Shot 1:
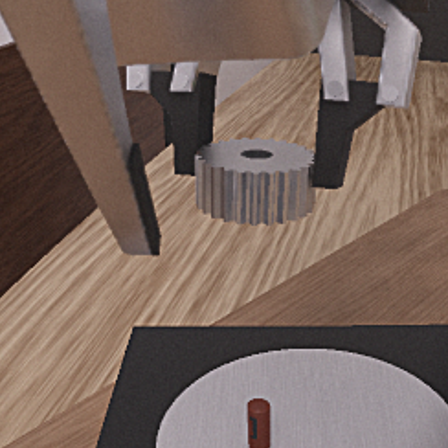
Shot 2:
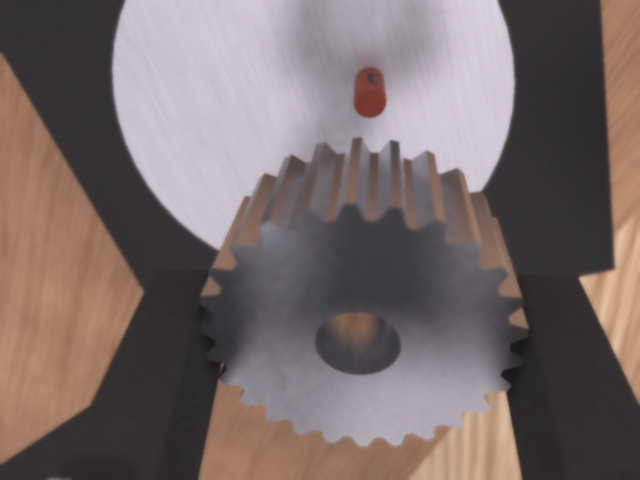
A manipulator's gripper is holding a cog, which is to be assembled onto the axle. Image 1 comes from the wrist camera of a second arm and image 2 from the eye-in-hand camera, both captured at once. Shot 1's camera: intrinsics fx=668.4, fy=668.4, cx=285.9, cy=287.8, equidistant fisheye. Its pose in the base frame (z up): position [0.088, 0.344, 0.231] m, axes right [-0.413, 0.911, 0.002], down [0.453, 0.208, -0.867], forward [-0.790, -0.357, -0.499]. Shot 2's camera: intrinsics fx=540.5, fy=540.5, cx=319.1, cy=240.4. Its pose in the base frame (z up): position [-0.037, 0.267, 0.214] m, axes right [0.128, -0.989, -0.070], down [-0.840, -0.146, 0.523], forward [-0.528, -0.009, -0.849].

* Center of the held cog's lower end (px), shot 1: [255, 202]
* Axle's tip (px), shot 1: [258, 404]
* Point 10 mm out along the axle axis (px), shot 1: [257, 382]
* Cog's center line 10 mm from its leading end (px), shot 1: [256, 170]
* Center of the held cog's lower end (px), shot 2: [362, 263]
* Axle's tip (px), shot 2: [369, 103]
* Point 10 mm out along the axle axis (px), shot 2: [370, 115]
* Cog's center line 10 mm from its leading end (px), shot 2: [359, 314]
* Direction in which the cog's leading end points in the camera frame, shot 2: [0.10, -0.55, 0.83]
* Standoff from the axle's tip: 80.5 mm
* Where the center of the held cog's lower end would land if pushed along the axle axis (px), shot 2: [363, 89]
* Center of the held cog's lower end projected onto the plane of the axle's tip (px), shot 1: [260, 410]
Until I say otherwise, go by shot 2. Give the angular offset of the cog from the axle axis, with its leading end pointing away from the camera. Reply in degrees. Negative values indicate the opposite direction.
-2
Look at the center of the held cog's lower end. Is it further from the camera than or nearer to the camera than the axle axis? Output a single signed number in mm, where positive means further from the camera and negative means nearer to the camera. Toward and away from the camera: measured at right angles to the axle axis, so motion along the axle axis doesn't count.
-3.5
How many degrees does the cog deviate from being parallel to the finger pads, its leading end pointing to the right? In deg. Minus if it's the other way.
+2
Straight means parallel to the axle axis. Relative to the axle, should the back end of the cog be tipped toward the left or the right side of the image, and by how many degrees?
Toward the right side, 2 degrees
